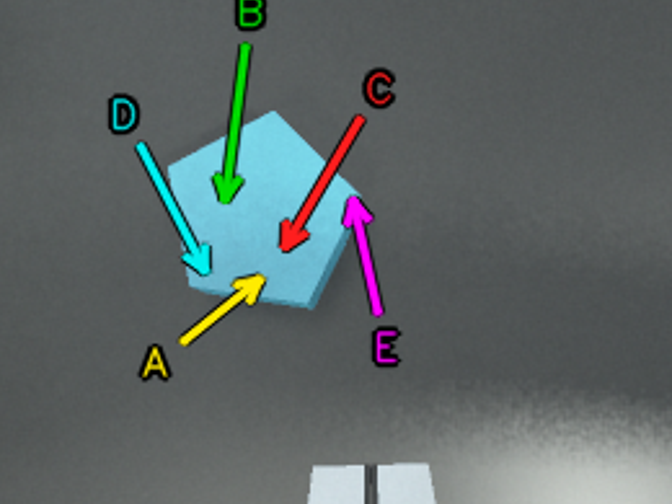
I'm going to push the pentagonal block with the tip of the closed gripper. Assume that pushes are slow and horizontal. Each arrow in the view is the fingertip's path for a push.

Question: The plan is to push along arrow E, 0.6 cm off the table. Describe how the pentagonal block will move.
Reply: It slides, and turns counterclockwise by about 25° (seen from above).
